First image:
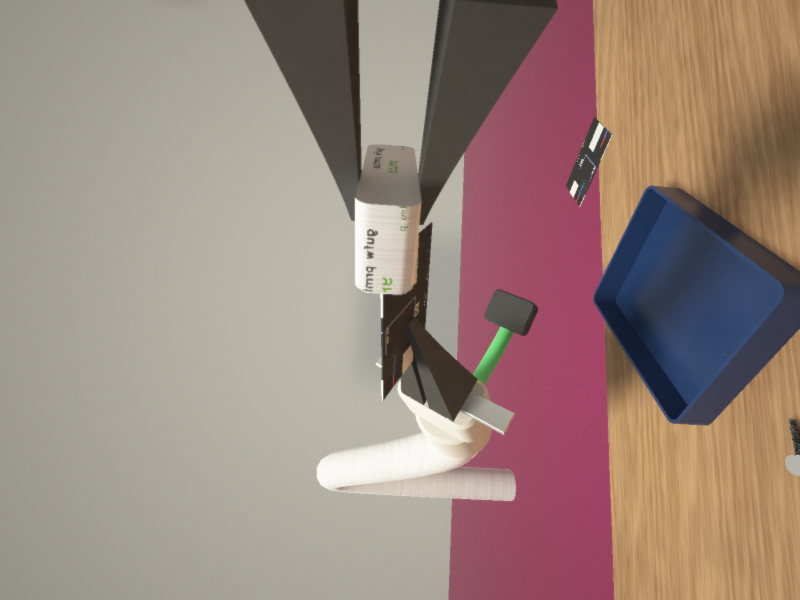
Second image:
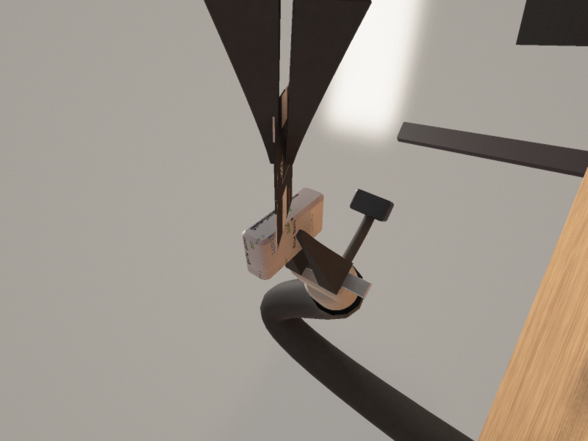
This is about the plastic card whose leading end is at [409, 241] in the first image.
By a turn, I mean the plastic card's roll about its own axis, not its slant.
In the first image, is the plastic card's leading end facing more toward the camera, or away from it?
Toward
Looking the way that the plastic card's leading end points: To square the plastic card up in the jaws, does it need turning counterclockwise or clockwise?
Counterclockwise
